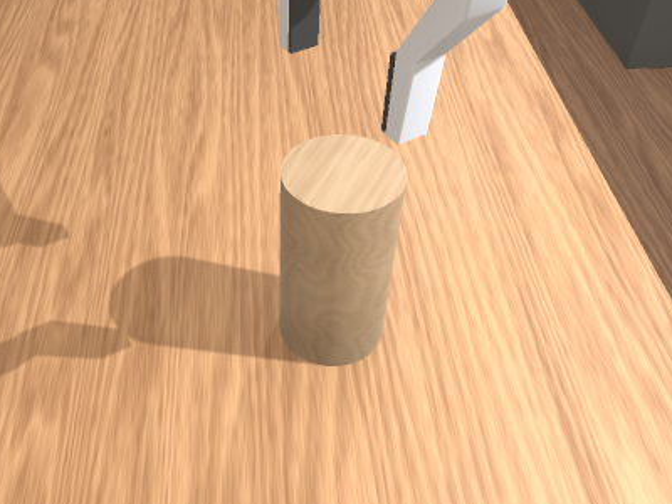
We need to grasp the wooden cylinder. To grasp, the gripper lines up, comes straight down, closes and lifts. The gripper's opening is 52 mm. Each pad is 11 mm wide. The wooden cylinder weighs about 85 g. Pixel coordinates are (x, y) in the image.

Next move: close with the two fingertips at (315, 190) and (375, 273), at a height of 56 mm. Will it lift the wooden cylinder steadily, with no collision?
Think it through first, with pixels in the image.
Way in: clear.
The fingers overlap it by 30 mm from their tips.
Width at the pads: 45 mm
Once gripped, the pads press on it head-on.
Weight: about 85 g
Center of mass: (336, 256), 3 mm horizontally from the middle of where it's gripped
The pads can hold that.
Answer: Yes
